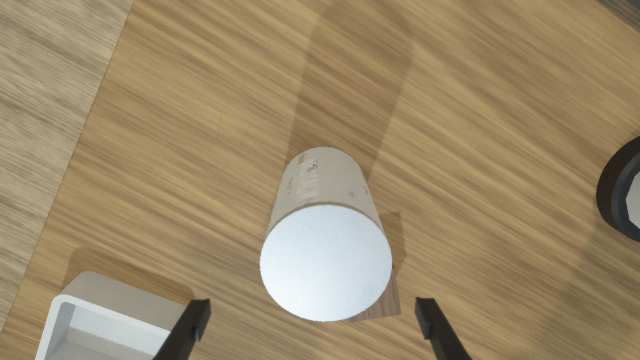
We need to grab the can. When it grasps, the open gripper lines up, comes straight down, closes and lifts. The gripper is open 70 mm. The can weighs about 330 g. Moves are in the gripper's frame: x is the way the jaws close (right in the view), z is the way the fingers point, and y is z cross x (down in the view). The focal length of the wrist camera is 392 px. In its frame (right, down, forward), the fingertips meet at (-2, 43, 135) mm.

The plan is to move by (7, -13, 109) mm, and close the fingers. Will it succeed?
No

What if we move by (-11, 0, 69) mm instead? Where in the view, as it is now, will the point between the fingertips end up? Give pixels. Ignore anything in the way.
(292, 221)

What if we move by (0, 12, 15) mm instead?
(313, 307)

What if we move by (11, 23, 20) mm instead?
(341, 322)

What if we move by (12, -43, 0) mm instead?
(351, 185)
